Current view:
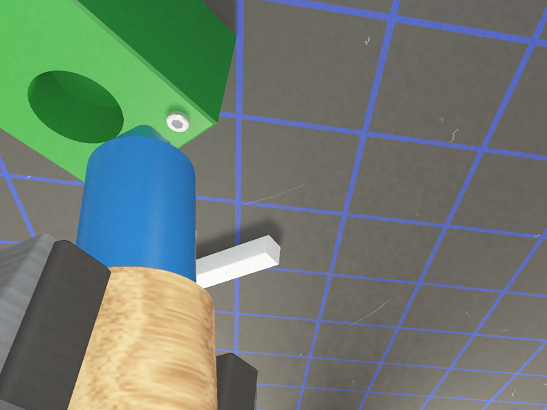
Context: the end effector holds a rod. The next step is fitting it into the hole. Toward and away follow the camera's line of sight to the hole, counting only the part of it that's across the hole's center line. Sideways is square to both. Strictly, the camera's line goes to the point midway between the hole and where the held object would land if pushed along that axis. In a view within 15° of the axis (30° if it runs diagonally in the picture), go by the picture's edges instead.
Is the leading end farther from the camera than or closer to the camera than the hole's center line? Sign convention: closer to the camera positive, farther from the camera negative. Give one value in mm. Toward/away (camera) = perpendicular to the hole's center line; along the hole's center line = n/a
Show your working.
Leading end at [145, 133], hole at [76, 109]
Gap along the axis ≈ 13.3 mm
Pushed straight in, it lands at [160, 87]
Its miss has a component of 54.6 px closer to the camera
Scale that way ≈ 3.75 px/mm
Offset = 54.6 / 3.75 = 14.6 mm
So: +14.6
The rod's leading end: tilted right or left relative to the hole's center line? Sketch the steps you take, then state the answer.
Leading end at [145, 133]
50 mm back along its center line: [128, 396]
If it were straight, that would be at [56, 395]
The difference has a component of 65.6 px right
At about 8.29 px/mm, that's 65.6 / 8.29 = 7.9 mm
Its back end leans asin(7.9 / 50) = 9° that way, so its leading end points left
So: Left
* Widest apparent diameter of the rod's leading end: 24 px
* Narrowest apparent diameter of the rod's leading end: 16 px
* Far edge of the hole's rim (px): [67, 137]
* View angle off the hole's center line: 45 deg
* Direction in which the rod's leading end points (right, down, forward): [-0.17, -0.81, 0.56]
